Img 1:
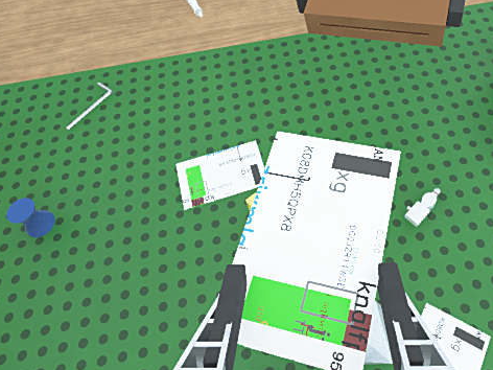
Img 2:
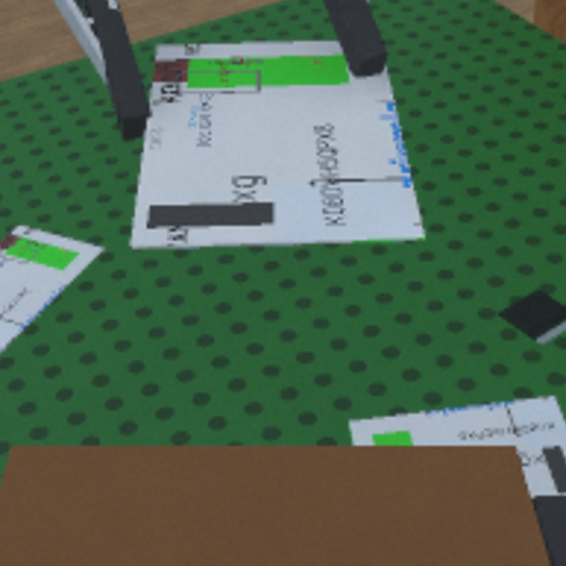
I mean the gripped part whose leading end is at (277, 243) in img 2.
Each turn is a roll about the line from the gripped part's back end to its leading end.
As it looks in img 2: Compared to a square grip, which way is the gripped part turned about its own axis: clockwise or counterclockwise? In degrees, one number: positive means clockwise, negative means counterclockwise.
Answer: +5.9

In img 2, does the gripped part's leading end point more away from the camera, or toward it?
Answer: Toward

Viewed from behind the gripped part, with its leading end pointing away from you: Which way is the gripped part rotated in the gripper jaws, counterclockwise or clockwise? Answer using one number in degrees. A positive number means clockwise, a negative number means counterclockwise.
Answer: -5.9
